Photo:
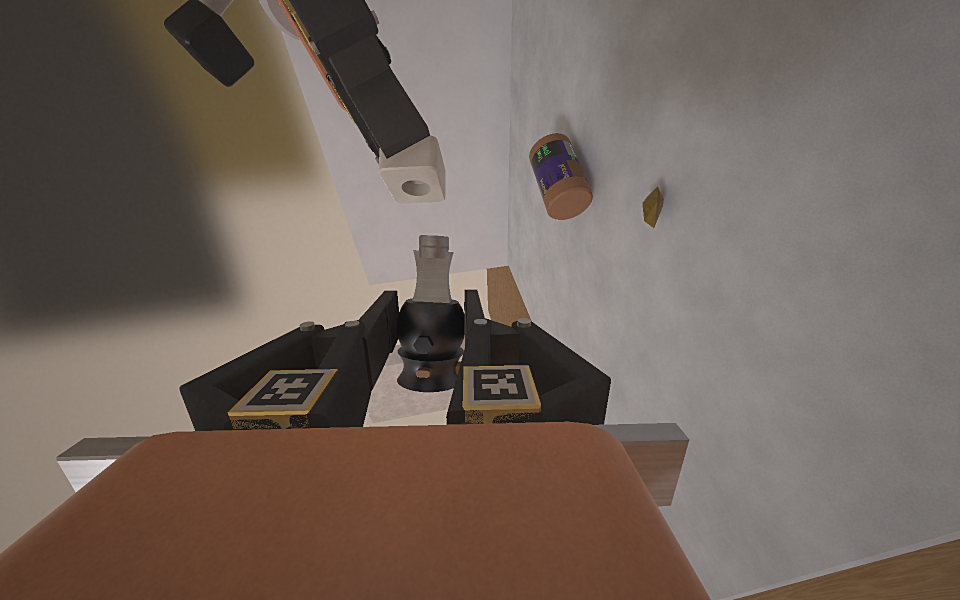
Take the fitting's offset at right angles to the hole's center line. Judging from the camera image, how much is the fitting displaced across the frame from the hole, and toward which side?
8.6 mm toward the right
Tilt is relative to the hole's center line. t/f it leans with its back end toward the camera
false
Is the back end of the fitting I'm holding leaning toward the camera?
No.
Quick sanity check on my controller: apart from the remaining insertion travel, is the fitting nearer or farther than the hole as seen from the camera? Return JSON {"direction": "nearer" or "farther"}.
{"direction": "nearer"}
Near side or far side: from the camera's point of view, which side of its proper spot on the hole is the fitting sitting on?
Near side
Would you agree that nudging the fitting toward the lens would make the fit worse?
Yes
